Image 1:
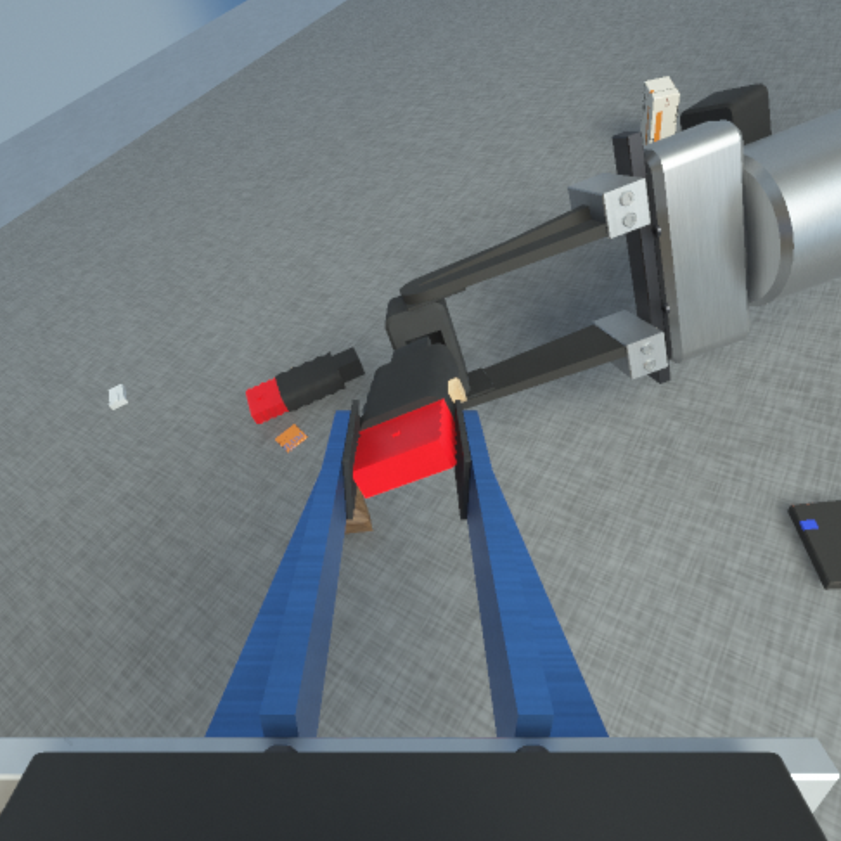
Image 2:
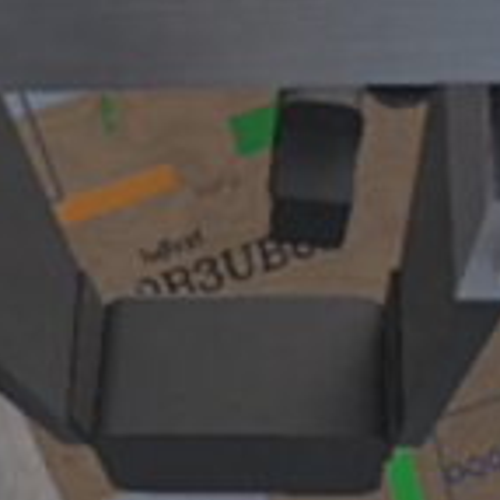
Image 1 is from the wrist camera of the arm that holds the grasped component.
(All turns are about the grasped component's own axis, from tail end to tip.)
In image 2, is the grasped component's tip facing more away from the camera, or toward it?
Toward

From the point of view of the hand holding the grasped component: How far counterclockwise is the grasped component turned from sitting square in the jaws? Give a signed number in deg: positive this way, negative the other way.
+25.5

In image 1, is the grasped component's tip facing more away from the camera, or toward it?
Away

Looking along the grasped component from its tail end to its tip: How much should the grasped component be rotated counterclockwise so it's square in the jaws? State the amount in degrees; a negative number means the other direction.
-25.5

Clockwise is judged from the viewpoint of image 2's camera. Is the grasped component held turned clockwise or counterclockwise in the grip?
Clockwise
